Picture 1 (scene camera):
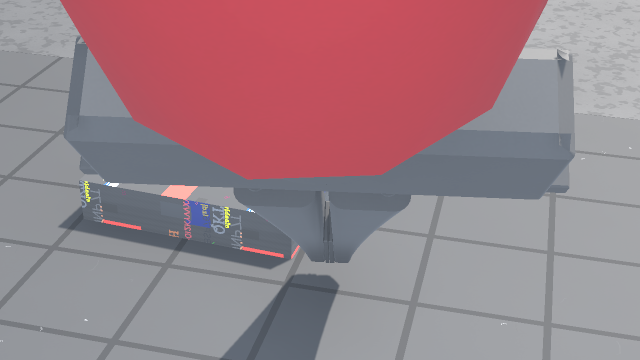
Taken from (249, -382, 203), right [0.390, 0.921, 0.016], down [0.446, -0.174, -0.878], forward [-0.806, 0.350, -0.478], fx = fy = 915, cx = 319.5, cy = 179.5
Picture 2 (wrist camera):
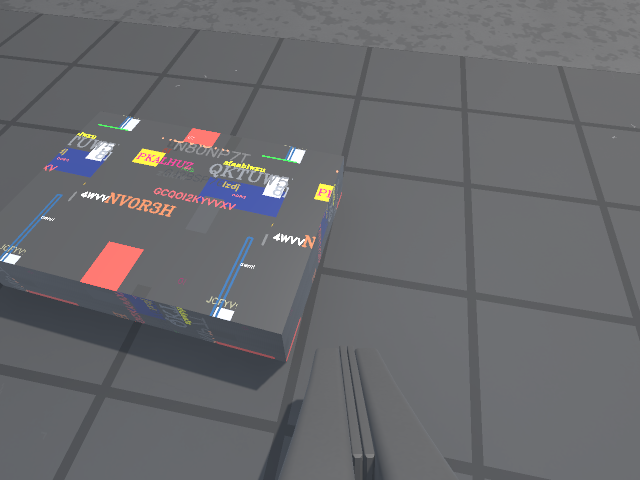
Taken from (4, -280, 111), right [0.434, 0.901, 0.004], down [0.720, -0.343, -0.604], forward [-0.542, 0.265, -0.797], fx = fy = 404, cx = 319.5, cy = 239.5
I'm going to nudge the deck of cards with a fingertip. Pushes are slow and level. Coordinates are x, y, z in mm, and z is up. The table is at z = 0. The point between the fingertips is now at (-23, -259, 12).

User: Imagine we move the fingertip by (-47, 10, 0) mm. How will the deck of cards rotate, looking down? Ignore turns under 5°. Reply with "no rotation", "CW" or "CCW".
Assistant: CCW
